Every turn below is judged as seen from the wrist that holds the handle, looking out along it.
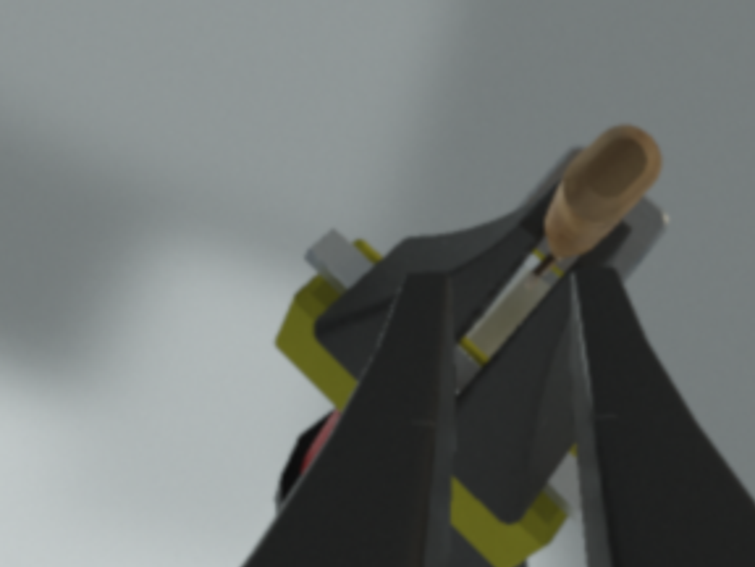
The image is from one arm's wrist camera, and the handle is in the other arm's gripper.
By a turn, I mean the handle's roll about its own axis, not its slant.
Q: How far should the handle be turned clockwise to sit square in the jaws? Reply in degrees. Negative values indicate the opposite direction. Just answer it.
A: 4.8
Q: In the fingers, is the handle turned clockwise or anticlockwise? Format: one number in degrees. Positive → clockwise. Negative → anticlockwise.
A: -4.8
